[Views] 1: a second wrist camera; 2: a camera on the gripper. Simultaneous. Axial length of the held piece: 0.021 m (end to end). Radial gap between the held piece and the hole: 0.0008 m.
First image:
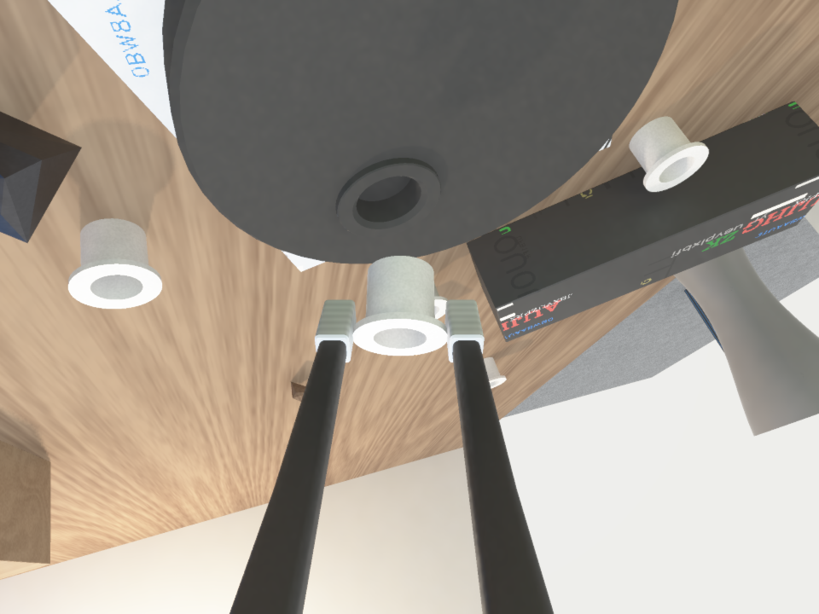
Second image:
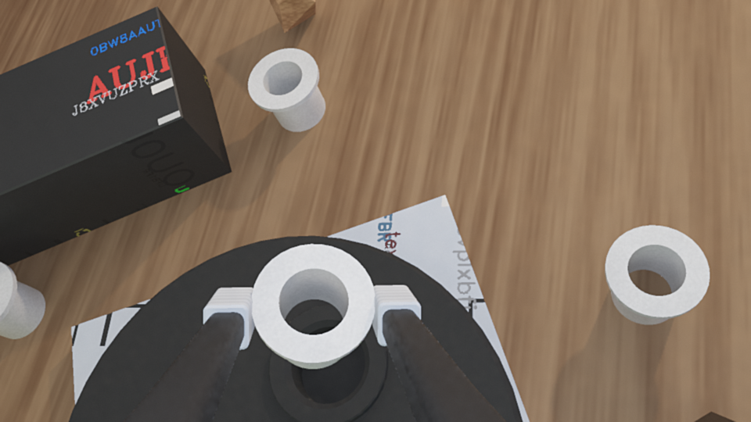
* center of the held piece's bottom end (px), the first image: [400, 273]
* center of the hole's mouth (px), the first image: [390, 204]
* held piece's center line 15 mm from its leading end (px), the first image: [400, 319]
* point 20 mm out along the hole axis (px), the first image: [410, 255]
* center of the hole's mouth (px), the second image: [326, 363]
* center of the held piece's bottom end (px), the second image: [314, 328]
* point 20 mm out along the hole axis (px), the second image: [302, 346]
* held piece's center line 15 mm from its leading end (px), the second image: [314, 309]
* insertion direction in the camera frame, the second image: [0.22, 0.41, 0.89]
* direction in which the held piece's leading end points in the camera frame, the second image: [-0.09, 0.44, 0.89]
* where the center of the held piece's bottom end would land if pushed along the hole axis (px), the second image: [339, 349]
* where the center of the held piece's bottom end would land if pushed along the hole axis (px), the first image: [379, 213]
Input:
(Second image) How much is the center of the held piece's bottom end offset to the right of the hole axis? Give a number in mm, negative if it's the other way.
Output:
+4
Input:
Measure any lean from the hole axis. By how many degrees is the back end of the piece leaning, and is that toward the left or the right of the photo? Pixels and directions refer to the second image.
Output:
18°, toward the right.
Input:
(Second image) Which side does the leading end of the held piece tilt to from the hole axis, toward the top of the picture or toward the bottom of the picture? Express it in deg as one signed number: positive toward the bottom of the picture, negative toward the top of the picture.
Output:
+1
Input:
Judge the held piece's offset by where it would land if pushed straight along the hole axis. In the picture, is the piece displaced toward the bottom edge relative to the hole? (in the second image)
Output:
No
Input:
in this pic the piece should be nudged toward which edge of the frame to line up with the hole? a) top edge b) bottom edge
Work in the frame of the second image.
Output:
b
